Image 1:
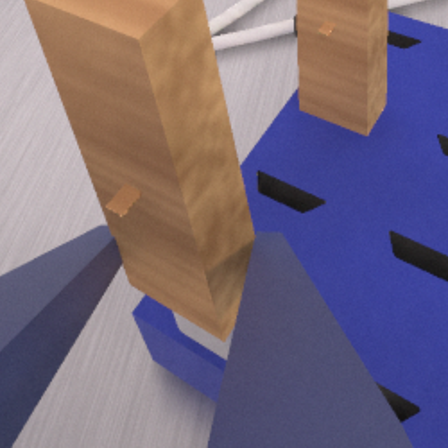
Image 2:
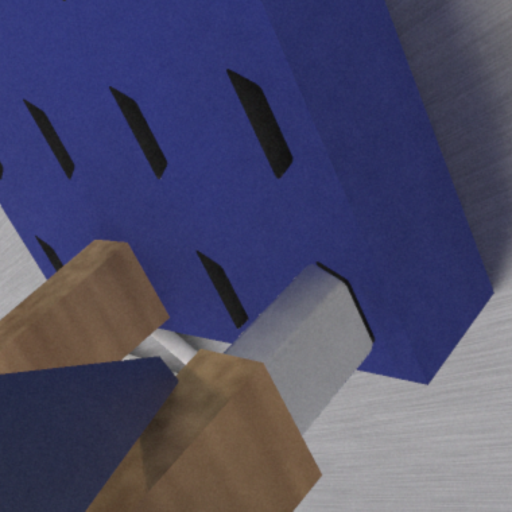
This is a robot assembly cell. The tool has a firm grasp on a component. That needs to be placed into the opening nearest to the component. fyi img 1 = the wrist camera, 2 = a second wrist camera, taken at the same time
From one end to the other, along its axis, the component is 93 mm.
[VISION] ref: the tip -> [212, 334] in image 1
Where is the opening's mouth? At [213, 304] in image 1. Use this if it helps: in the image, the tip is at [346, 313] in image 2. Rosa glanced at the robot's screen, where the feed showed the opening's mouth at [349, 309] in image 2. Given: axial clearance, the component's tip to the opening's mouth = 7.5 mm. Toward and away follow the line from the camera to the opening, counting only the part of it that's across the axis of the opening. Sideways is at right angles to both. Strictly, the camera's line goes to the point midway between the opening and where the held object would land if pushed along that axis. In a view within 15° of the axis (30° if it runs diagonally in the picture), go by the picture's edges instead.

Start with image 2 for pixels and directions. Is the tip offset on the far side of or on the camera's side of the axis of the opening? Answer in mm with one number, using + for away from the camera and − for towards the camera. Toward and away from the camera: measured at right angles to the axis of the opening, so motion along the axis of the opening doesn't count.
-10.2

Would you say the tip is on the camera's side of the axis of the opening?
Yes

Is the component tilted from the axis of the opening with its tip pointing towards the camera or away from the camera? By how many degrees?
0 degrees

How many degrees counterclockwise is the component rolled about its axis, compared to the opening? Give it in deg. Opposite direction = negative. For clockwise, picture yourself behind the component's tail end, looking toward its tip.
0
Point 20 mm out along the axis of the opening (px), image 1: [200, 259]
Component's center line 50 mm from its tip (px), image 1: [171, 197]
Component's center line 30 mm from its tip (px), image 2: [229, 448]
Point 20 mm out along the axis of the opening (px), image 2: [282, 386]
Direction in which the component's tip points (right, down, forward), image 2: [0.59, -0.54, 0.60]
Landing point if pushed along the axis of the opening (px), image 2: [371, 284]
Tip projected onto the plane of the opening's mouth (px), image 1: [217, 350]

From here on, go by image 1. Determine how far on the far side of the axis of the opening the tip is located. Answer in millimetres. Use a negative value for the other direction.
-10.0
